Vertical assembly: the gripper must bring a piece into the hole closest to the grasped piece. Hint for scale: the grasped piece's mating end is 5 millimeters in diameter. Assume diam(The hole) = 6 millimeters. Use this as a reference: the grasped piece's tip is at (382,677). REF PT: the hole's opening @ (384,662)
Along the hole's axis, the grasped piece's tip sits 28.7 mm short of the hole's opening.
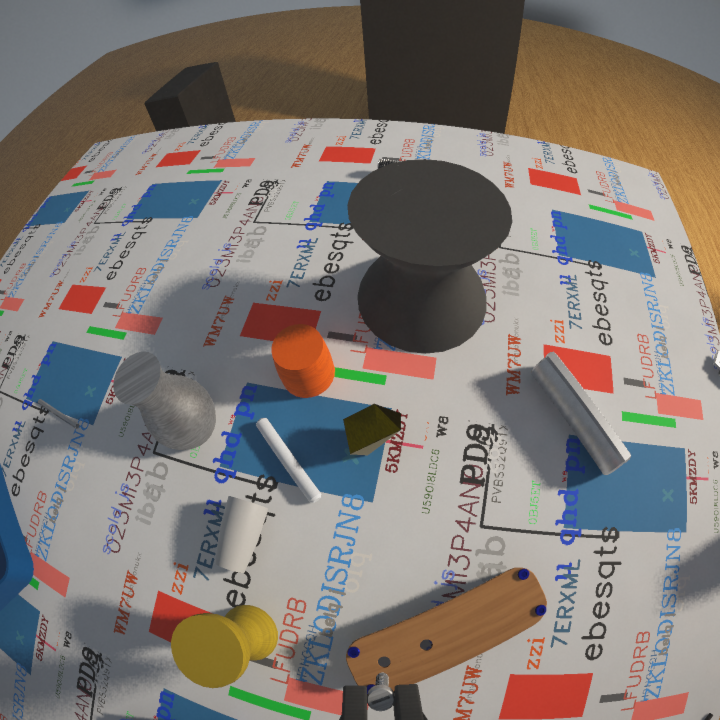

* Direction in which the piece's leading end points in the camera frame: [0.07, 0.46, 0.88]
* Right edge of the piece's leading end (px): (388,677)
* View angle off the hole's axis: 15°
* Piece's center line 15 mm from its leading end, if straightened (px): (381,688)
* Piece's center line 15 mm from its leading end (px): (381,689)
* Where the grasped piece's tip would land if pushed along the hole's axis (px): (383,660)
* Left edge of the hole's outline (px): (377,662)
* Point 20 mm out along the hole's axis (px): (383,673)
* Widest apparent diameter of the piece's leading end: 12 px
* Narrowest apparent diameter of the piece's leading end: 10 px
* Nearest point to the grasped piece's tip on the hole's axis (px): (383,679)
